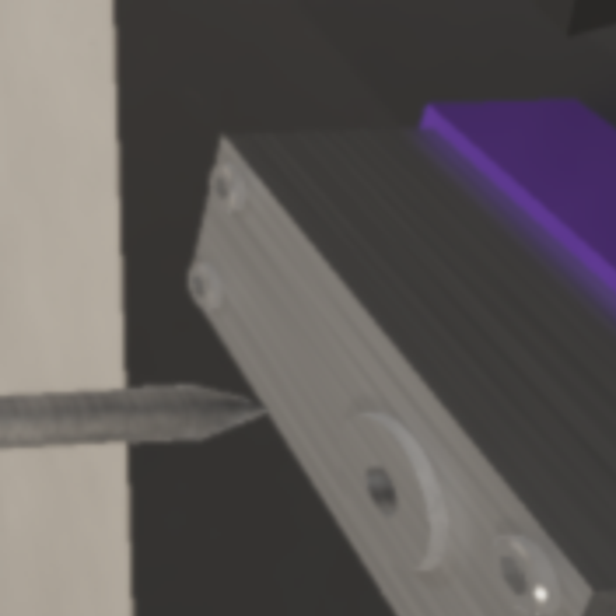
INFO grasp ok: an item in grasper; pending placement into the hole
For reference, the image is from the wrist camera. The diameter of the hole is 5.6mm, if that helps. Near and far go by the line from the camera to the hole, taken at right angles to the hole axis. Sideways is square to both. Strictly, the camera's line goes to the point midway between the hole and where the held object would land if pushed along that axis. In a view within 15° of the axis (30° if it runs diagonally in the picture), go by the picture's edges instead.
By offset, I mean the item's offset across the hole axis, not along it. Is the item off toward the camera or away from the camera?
toward the camera
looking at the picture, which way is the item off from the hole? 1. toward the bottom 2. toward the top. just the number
2
